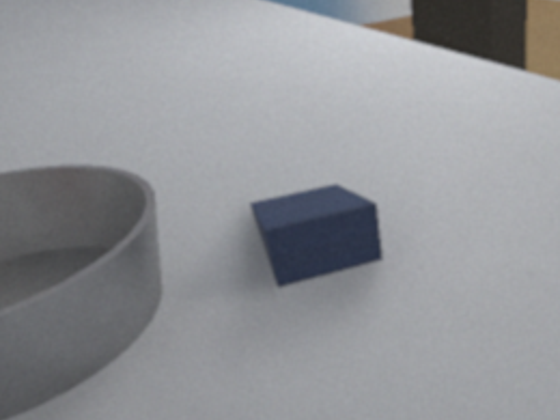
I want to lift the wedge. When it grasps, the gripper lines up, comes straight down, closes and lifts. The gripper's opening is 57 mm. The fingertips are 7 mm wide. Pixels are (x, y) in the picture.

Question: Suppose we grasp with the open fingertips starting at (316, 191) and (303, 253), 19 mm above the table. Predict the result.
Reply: It slips out of the fingers as they lift.
